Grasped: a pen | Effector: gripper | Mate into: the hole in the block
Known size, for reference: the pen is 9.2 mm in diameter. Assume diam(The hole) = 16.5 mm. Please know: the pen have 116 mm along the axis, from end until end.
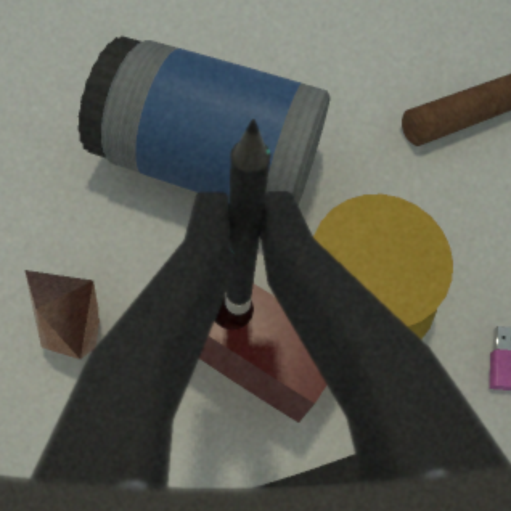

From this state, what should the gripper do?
It's lined up and straight, so push it straight in.
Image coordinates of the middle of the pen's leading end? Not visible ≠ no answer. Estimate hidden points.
(238, 303)
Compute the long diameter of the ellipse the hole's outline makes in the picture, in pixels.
43 px
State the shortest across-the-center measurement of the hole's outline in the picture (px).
40 px
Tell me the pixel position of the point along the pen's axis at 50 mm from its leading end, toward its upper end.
(242, 249)
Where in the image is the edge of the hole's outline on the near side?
(230, 329)
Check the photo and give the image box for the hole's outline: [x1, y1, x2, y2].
[210, 289, 253, 329]
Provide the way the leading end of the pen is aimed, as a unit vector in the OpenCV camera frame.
[0.00, 0.56, 0.83]
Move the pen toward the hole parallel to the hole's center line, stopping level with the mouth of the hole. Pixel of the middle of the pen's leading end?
(237, 306)
